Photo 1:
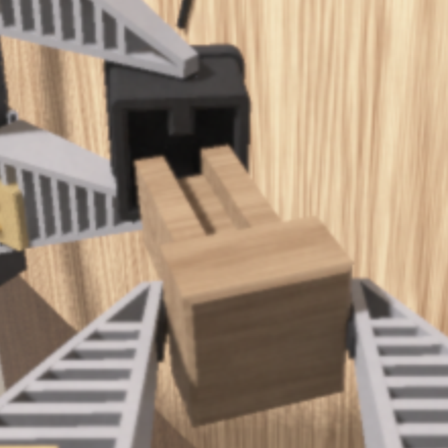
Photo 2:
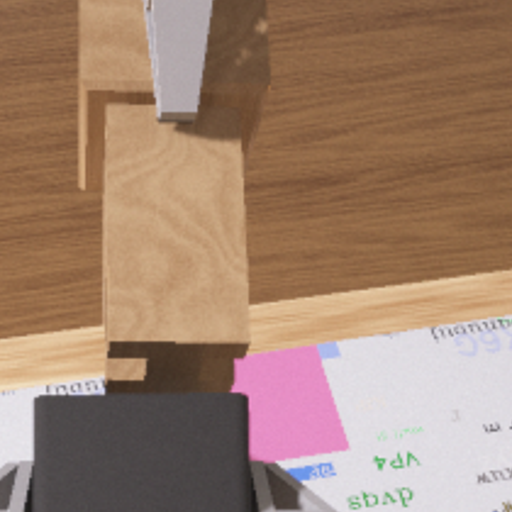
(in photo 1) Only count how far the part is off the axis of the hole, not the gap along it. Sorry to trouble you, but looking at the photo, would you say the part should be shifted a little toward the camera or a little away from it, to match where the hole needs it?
toward
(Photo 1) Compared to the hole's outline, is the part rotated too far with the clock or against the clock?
against
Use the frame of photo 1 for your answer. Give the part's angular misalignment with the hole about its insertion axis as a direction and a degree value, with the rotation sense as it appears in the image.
anticlockwise 2.7 deg
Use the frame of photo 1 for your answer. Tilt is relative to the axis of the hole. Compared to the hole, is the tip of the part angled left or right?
Left.
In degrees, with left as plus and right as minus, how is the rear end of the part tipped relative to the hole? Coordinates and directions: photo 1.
-10.6°
